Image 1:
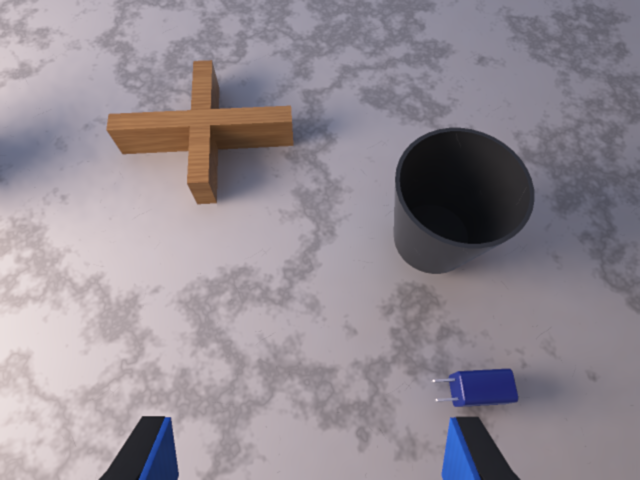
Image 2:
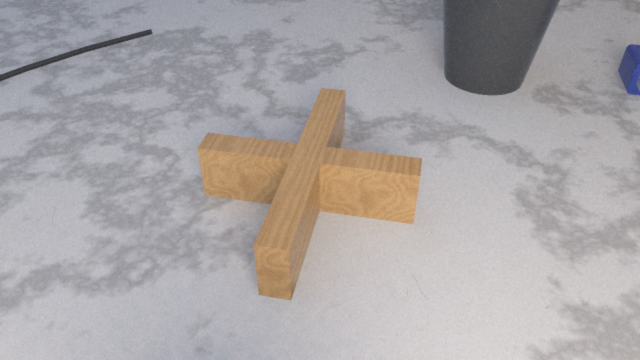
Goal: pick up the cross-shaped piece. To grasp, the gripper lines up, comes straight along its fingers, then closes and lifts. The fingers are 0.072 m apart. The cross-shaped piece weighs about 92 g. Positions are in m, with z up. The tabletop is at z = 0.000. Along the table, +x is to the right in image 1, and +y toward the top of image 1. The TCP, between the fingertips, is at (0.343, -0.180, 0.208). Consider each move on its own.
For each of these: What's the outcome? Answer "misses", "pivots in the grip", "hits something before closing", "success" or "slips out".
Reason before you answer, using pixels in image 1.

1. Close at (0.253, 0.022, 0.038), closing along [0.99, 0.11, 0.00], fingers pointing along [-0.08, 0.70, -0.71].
Open fingertips: (153, 165) and (245, 158)
Their height above the table: 0.038 m
Way in: clear.
The fingers overlap it by 0.006 m from their tips.
Width at the pads: 0.016 m
Once gripped, the pads press on it head-on.
Weight: about 92 g
Center of mass: (204, 130)
The pads can hold that.
Answer: success

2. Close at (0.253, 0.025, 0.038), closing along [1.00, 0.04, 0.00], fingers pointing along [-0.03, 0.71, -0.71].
Open fingertips: (155, 159) and (246, 157)
Their height above the table: 0.038 m
Way in: clear.
The fingers overlap it by 0.006 m from their tips.
Width at the pads: 0.016 m
Once gripped, the pads press on it head-on.
Weight: about 92 g
Center of mass: (204, 130)
The pads can hold that.
Answer: success

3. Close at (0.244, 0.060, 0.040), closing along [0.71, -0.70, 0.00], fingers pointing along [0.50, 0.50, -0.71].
Open fingertips: (166, 96) and (222, 146)
Their height above the table: 0.040 m
Way in: clear.
The fingers overlap it by 0.003 m from their tips.
They meet a corner or a slope.
That's too steep for friction to hold.
Answer: slips out

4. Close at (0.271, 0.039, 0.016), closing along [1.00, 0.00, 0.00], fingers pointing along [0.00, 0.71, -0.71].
Open fingertips: (186, 158) and (271, 159)
Their height above the table: 0.016 m
Way in: clear.
The fingers overlap it by 0.036 m from their tips.
Width at the pads: 0.023 m
Once gripped, the pads press on it head-on.
Weight: about 92 g
Center of mass: (204, 130)
The pads can hold that.
Answer: success

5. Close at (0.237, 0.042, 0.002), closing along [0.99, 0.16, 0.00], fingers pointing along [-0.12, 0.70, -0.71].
Open fingertips: (152, 169) and (234, 159)
Their height above the table: 0.002 m
Way in: a finger hits the table at (151, 182).
Answer: hits something before closing

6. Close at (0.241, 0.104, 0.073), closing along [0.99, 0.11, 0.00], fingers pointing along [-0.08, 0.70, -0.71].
Open fingertips: (139, 52) and (231, 45)
Their height above the table: 0.073 m
Way in: clear.
Between the pads: nothing. They close 0.044 m to the side of it.
Answer: misses

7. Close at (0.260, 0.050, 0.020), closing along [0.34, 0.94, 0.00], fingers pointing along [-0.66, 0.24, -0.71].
Open fingertips: (197, 179) and (234, 113)
Their height above the table: 0.020 m
Way in: a finger hits the cross-shaped piece at (266, 106).
Answer: hits something before closing

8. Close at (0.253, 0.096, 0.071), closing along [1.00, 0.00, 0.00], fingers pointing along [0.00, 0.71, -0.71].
Open fingertips: (154, 58) and (245, 59)
Their height above the table: 0.071 m
Way in: clear.
Between the pads: nothing. They close 0.041 m to the side of it.
Answer: misses
